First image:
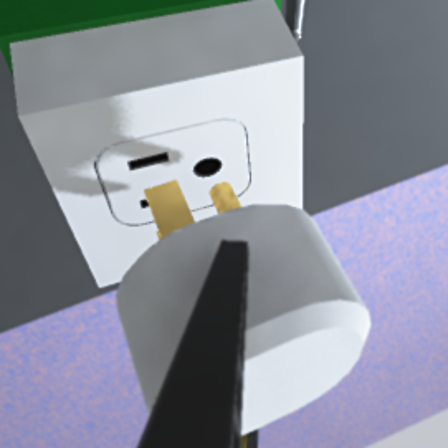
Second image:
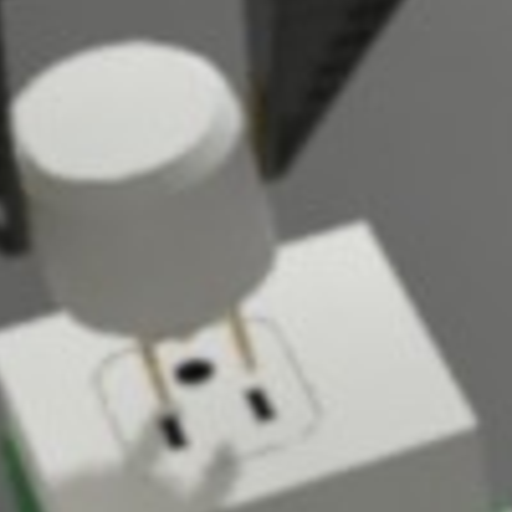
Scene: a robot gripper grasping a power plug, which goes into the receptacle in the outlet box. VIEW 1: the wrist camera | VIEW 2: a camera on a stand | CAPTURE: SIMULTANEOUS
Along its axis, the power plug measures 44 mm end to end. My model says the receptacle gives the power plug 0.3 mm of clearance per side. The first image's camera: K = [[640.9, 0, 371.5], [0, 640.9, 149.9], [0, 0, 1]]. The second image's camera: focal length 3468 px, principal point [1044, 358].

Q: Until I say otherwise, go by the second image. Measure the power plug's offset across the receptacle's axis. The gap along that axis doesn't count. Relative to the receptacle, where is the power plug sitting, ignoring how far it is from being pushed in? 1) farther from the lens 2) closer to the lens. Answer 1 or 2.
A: 1
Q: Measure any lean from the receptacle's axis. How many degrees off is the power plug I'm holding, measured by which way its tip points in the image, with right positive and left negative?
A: 5°
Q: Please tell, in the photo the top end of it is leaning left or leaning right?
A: left
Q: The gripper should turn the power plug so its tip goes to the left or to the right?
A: So the tip goes to the left.
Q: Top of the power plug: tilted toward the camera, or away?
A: Away
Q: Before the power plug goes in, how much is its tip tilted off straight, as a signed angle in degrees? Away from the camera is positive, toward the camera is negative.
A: -4°
